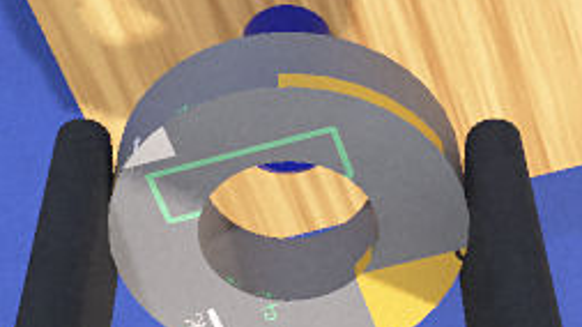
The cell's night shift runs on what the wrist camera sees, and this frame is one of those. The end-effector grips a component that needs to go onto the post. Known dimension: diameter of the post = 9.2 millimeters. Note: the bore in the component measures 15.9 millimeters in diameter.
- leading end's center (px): [288, 172]
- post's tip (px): [285, 148]
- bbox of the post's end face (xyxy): [256, 125, 314, 171]
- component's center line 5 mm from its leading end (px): [288, 208]
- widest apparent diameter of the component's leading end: 342 px
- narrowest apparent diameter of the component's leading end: 268 px
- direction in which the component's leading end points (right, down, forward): [0.00, -0.49, 0.87]
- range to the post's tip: 14.5 cm
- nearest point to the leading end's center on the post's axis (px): [285, 149]
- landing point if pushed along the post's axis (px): [288, 170]
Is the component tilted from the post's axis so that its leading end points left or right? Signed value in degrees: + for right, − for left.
0
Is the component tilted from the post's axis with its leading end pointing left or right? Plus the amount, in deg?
0°
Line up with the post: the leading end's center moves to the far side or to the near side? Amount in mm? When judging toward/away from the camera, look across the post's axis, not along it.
near side, 2.6 mm
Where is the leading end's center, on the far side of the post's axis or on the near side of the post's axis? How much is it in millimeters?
far side, 2.6 mm
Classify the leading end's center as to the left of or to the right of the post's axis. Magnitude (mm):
right, 0.3 mm
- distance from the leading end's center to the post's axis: 2.6 mm
